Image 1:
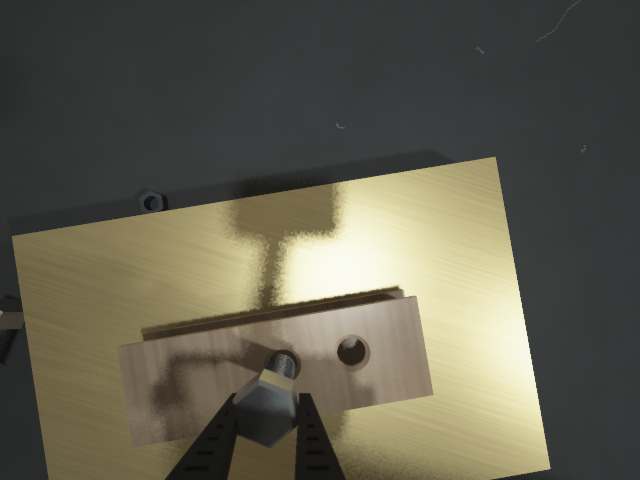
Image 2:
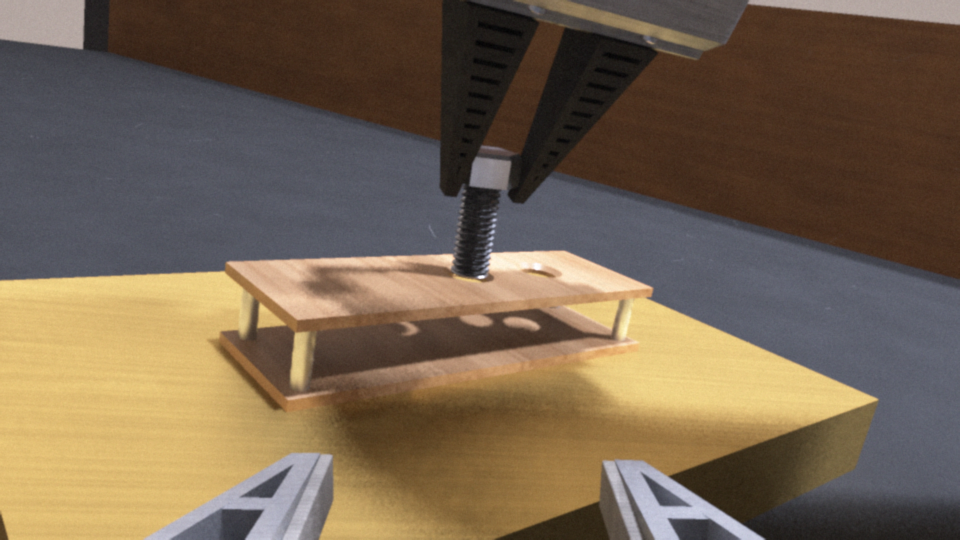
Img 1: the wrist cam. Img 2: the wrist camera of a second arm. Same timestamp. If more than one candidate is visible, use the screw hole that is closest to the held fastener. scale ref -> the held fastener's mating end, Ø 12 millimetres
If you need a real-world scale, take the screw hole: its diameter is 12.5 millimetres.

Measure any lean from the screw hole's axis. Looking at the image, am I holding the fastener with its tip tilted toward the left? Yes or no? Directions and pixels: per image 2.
No
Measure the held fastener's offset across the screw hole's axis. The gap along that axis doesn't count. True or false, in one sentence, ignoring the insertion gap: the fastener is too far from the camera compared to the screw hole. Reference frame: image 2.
False, it is not too far from the camera.
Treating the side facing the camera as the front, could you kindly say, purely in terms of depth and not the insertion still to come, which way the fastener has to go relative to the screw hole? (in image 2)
Toward the back
